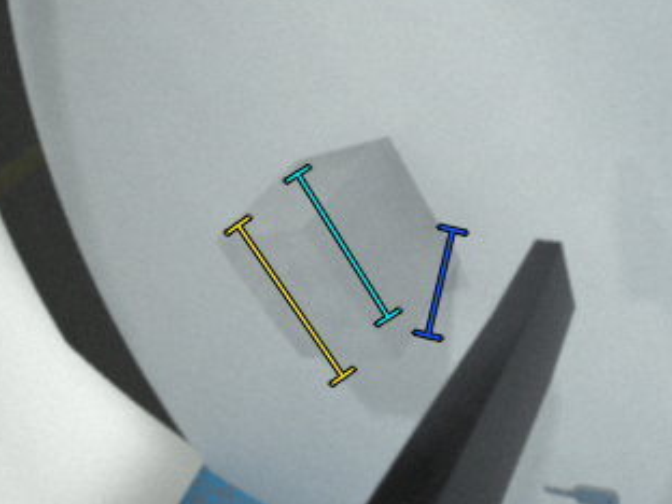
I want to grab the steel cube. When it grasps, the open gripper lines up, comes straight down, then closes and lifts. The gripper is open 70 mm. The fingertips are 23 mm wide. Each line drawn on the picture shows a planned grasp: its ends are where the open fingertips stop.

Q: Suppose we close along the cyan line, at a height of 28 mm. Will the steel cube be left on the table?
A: No
